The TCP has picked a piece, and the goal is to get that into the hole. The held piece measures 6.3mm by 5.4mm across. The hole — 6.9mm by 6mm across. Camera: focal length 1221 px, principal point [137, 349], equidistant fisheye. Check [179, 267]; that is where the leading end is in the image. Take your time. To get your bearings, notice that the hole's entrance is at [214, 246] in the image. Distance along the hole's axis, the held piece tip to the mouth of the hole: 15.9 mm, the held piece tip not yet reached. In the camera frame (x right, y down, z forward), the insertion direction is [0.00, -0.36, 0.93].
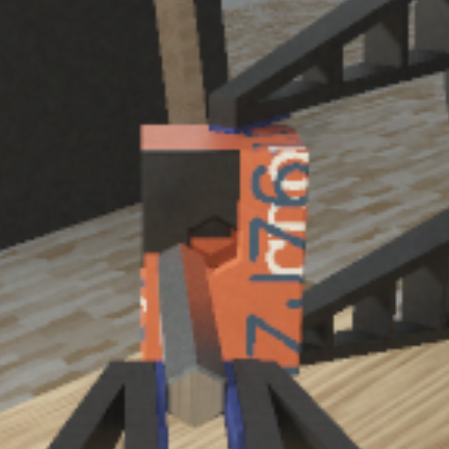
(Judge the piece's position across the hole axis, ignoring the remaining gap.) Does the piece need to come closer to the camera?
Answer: No.

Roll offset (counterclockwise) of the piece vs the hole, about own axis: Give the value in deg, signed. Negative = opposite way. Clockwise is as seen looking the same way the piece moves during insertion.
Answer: 0

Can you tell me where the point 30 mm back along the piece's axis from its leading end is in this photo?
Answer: [192, 366]

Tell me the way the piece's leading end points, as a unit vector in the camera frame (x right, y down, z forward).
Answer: [-0.01, -0.37, 0.93]

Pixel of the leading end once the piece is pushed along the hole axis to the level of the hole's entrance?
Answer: [175, 230]
